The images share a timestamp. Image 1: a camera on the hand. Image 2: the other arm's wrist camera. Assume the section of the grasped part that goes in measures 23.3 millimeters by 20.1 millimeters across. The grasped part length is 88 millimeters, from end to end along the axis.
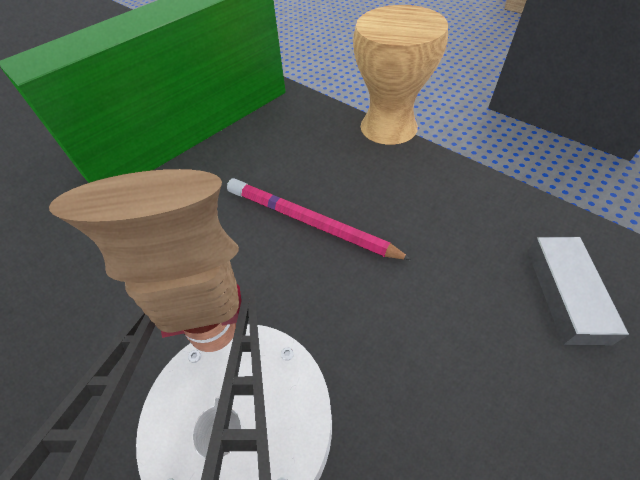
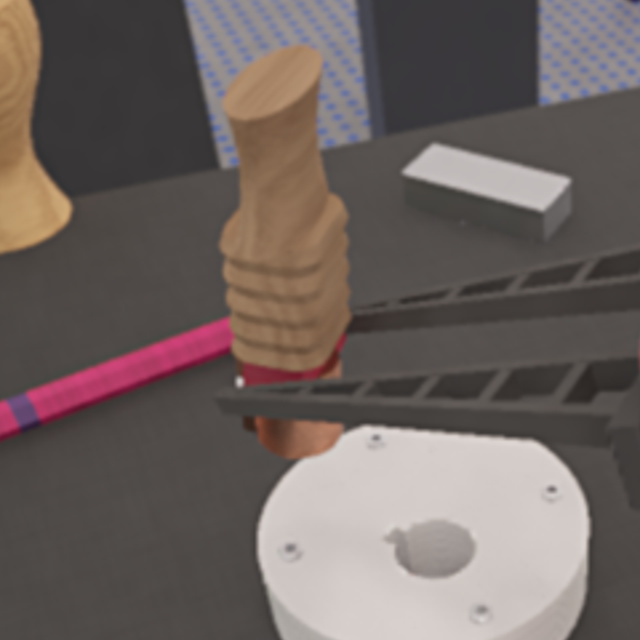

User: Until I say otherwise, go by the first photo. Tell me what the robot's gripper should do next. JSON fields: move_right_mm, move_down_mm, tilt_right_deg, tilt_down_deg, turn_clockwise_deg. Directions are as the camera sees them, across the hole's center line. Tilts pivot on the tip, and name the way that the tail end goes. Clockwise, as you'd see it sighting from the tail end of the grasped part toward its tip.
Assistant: {"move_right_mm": 0.1, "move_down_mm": 34.6, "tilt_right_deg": -5, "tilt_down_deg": -3, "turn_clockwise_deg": 12}
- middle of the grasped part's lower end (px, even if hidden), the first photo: (212, 329)
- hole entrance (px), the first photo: (216, 431)
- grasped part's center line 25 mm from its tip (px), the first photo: (199, 305)
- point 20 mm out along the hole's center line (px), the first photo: (202, 421)
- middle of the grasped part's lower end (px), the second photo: (300, 434)
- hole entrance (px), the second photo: (435, 547)
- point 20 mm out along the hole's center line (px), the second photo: (430, 491)
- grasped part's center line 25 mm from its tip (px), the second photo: (294, 349)
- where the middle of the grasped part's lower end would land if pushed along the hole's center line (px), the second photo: (315, 509)
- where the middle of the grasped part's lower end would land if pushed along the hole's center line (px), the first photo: (227, 351)
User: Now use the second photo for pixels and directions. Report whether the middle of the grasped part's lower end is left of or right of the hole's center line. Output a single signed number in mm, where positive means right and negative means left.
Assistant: -28.4
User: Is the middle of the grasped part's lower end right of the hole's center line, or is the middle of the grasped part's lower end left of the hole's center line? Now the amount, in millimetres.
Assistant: 28.4 mm left
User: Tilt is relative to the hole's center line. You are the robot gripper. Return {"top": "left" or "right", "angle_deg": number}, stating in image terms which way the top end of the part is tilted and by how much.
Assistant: {"top": "right", "angle_deg": 5.3}
